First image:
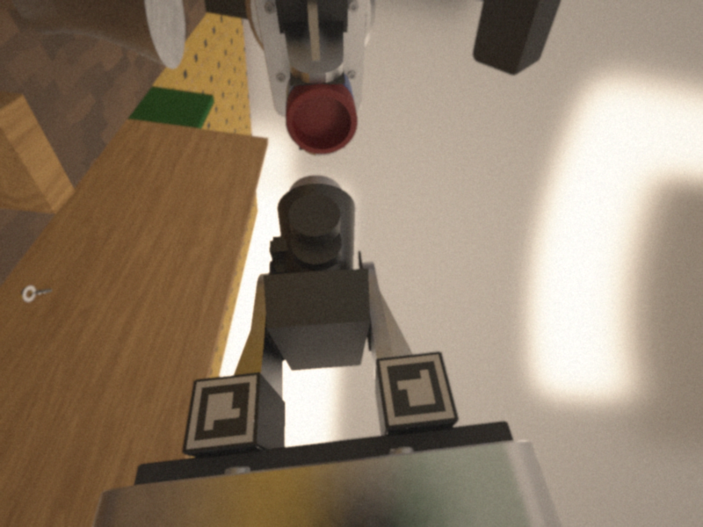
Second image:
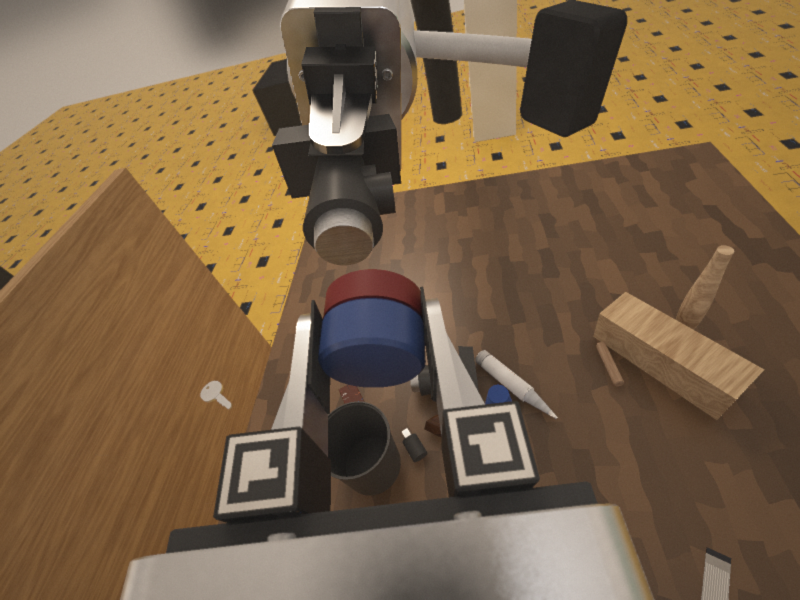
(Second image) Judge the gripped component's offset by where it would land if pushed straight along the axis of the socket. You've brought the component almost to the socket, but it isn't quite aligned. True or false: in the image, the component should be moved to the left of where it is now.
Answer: False
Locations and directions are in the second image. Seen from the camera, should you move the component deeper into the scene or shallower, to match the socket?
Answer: Shallower
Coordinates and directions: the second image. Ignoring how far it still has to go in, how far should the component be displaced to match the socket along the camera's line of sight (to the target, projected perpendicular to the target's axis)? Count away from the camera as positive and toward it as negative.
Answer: -7.1 mm
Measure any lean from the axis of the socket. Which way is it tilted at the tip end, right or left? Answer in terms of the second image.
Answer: right
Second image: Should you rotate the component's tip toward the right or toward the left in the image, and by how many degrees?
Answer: Toward the left, 5.9°
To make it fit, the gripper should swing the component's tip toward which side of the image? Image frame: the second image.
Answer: Left
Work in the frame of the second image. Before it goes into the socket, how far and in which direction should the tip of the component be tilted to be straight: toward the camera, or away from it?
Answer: 1.7° away from the camera
